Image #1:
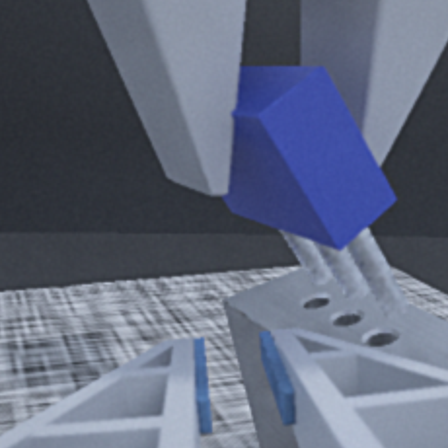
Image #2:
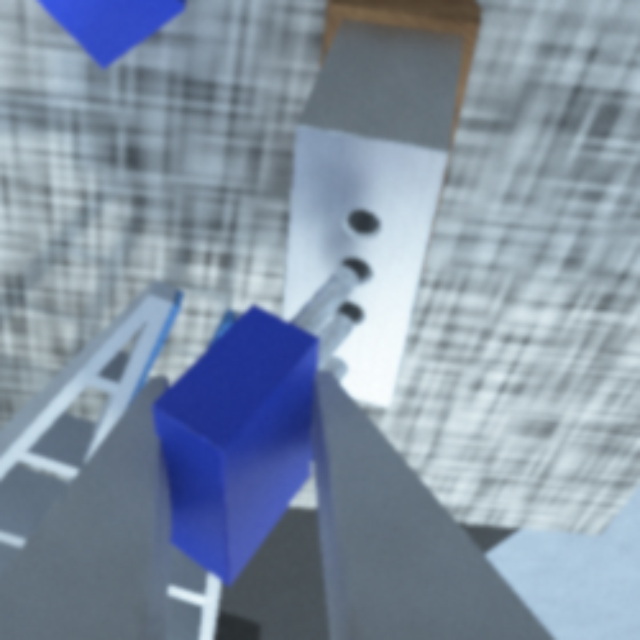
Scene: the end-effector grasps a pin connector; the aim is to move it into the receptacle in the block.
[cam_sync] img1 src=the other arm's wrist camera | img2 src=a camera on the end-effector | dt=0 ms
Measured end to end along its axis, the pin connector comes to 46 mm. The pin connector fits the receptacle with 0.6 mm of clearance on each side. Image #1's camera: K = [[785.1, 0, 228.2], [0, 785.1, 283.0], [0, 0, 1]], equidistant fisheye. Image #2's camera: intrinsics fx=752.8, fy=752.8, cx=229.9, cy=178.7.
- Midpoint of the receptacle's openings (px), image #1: [346, 317]
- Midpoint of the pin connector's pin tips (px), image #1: [358, 292]
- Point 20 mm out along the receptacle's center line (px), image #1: [329, 224]
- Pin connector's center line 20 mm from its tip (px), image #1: [308, 210]
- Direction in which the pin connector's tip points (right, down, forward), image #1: [0.51, 0.73, 0.46]
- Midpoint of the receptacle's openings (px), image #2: [354, 271]
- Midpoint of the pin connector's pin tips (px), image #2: [343, 323]
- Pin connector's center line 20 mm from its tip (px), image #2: [286, 391]
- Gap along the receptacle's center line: 8 mm
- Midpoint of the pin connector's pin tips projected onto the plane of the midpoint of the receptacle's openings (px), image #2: [350, 295]
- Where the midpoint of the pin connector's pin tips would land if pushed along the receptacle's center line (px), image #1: [364, 328]

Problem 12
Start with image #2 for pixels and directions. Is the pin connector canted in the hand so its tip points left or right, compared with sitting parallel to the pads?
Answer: Right

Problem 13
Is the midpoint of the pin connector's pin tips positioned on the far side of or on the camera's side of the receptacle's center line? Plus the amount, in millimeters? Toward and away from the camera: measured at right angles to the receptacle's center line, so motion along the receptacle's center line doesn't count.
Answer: 7 mm to the far side

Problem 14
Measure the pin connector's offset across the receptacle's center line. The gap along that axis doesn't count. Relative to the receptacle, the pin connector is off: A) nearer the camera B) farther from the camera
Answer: B

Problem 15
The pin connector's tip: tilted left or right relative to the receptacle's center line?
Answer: Right

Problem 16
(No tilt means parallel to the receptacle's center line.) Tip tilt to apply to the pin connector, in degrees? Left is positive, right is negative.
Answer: +20°

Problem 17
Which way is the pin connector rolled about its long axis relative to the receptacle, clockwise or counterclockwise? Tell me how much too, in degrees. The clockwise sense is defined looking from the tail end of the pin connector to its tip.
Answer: 3° counterclockwise

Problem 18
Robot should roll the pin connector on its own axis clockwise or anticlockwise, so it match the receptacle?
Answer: clockwise

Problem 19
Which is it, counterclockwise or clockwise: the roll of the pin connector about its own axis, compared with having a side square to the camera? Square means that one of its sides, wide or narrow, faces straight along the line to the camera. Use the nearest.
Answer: Counterclockwise
